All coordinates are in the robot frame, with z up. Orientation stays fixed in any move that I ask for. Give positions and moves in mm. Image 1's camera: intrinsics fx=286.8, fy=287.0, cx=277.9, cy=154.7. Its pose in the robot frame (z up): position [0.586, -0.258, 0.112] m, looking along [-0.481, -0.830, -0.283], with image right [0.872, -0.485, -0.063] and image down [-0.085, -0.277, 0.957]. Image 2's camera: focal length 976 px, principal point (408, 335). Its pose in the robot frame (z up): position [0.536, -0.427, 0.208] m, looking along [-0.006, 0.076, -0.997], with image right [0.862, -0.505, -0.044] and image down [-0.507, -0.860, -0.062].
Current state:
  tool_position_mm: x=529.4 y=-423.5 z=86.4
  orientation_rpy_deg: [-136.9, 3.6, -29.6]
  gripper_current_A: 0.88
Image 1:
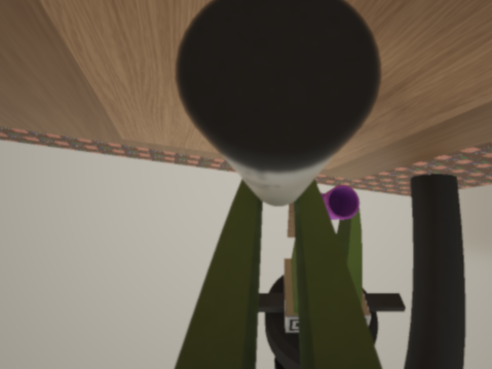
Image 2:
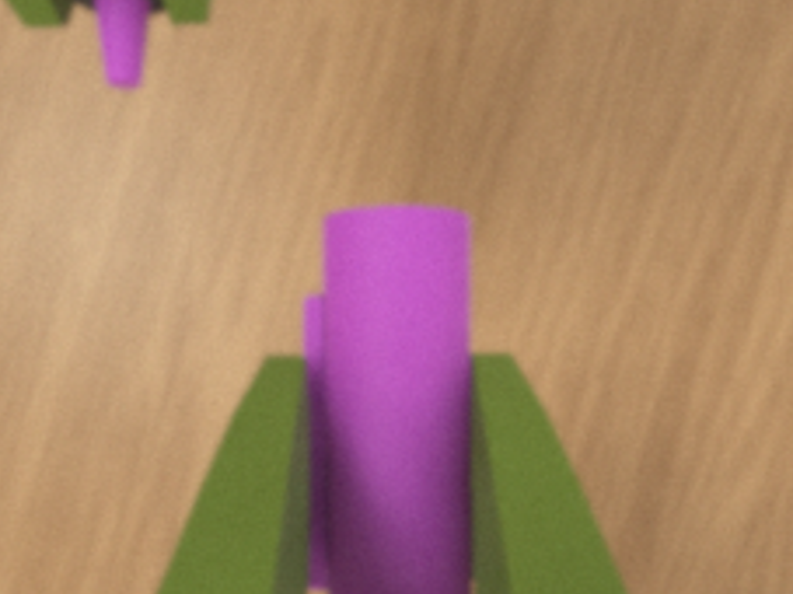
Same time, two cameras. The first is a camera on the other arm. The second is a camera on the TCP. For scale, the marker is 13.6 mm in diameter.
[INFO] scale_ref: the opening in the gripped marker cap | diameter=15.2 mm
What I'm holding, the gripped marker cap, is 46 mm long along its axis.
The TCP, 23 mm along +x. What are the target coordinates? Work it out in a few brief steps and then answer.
Now at x=529.4 y=-423.5 z=86.4
Move by x=23.0 y=0.0 z=0.0
x: 529.4 + 23.0 = 552.4
y: -423.5 + 0.0 = -423.5
z: 86.4 + 0.0 = 86.4
Final answer: x=552.4 y=-423.5 z=86.4

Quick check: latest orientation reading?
[-136.9, 3.6, -29.6]
